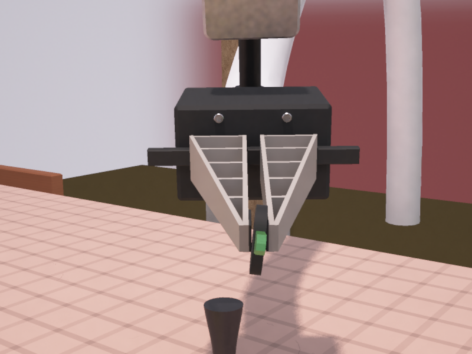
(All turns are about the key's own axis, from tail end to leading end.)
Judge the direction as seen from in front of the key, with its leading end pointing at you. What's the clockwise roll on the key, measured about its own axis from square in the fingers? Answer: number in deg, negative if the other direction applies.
7
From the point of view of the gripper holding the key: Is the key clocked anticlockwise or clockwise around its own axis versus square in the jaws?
Anticlockwise
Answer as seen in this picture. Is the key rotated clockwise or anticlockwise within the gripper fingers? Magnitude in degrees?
7 deg clockwise
